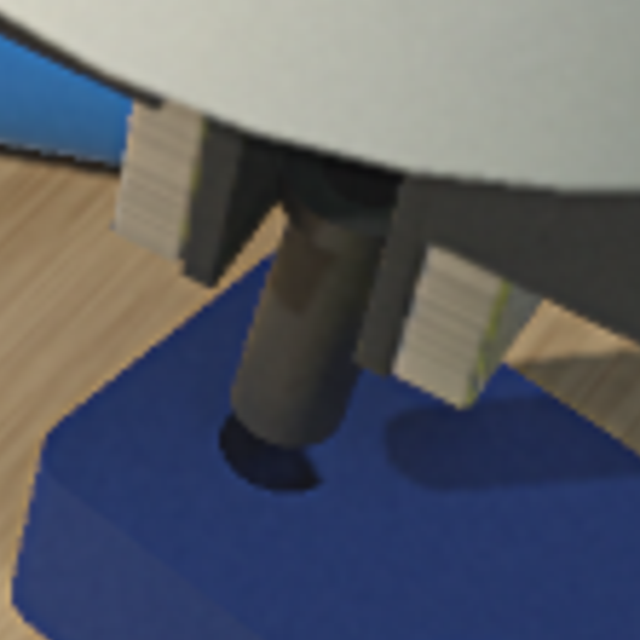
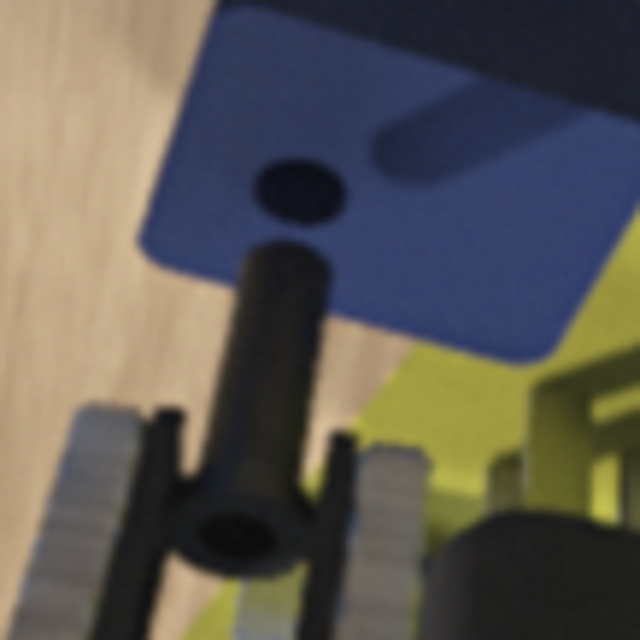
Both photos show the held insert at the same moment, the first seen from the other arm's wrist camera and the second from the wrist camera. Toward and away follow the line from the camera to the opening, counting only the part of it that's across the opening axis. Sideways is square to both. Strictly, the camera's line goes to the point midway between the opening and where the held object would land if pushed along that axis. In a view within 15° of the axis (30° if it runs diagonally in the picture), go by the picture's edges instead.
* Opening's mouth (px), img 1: [278, 446]
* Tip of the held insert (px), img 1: [287, 403]
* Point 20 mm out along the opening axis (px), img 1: [345, 233]
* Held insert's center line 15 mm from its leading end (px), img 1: [343, 241]
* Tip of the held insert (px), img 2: [287, 271]
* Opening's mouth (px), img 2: [301, 193]
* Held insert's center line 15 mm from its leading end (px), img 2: [252, 455]
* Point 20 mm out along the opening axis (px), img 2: [250, 424]
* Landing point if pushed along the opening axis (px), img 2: [300, 208]
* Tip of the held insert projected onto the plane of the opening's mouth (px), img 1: [268, 464]

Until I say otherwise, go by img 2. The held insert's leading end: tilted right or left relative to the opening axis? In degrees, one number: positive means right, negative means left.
-1

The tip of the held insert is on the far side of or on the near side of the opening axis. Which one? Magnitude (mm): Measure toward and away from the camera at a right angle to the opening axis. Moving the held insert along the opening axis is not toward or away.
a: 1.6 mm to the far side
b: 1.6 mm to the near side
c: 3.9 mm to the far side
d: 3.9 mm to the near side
a

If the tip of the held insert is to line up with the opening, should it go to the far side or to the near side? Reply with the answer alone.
Near side

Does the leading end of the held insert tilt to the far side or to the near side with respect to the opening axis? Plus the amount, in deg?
0 deg
